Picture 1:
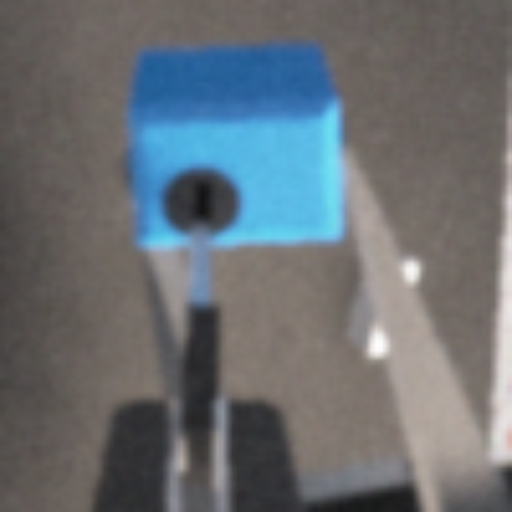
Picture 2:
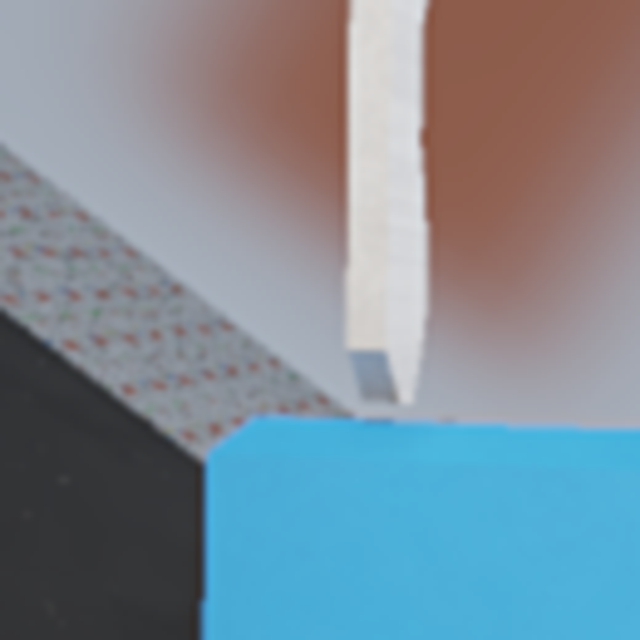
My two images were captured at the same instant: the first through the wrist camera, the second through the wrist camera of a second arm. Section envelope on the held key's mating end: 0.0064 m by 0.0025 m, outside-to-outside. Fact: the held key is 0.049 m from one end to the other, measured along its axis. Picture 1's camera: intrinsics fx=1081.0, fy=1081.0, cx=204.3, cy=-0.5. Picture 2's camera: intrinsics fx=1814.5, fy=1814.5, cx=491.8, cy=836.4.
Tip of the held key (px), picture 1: [199, 228]
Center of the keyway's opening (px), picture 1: [201, 203]
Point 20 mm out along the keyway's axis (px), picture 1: [200, 268]
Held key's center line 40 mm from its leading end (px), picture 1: [198, 396]
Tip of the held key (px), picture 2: [387, 402]
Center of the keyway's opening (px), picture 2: [409, 422]
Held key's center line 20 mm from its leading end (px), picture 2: [392, 46]
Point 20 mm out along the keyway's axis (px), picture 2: [418, 80]
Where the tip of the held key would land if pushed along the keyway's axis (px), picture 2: [387, 420]
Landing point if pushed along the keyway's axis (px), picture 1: [199, 224]

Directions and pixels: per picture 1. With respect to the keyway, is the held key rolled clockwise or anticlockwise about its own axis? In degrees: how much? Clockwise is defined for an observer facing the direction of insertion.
Unclear from this view: probably between 23 deg clockwise and 8 deg anticlockwise. I'd look again from closer, or from another side.

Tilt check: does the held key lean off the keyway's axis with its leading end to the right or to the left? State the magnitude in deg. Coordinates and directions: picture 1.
0 deg

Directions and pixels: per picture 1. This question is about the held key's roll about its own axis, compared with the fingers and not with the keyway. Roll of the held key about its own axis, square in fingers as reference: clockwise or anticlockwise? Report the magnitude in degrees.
Can't tell exactly from this view: somewhere between 13 deg clockwise and 19 deg anticlockwise. I'd look again from closer, or from another side.

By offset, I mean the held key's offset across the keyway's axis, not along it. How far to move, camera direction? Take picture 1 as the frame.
3.5 mm toward the camera.

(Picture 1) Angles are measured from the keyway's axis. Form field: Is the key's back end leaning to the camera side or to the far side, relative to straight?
The back end leans 2° to the far side.

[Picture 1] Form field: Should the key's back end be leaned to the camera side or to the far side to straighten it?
The back end should be leaned 2° to the camera side.
